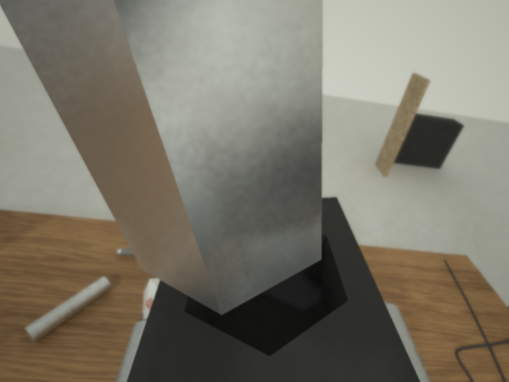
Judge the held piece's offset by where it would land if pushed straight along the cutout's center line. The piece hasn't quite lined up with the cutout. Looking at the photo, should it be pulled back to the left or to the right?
It should be pulled back to the right.
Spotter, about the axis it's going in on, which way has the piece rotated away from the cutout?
Clockwise
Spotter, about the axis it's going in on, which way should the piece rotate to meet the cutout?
Counterclockwise
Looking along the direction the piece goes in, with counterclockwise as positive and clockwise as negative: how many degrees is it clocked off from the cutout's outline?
-4°
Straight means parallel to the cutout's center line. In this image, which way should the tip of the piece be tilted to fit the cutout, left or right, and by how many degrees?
Left, 4 degrees
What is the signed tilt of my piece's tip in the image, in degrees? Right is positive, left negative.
4°
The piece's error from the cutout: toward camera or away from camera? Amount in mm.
Away from camera, 1 mm.
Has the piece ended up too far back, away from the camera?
Yes
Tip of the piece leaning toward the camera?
No
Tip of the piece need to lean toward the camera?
Yes
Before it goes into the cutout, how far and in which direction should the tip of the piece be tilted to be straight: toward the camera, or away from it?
2° toward the camera
